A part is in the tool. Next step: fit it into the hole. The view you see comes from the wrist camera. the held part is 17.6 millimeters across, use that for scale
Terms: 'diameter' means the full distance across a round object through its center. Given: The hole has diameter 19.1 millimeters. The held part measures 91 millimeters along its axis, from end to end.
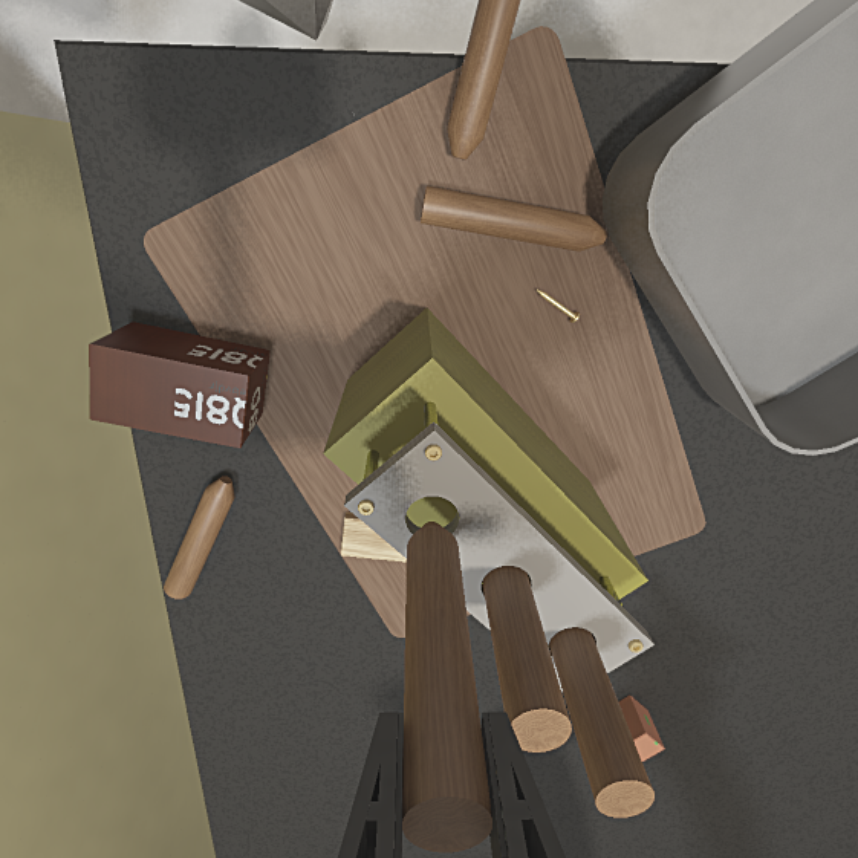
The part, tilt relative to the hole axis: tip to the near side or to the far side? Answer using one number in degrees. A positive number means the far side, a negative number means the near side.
0
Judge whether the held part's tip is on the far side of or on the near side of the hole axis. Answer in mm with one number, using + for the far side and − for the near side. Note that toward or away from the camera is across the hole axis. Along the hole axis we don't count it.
+4
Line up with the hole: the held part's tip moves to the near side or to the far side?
Near side
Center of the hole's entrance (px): (432, 519)
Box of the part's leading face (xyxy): [422, 521, 441, 537]
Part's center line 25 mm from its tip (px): (434, 579)
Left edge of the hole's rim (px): (405, 520)
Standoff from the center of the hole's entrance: 0 mm
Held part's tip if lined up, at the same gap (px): (432, 519)
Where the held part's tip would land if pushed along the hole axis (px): (431, 529)
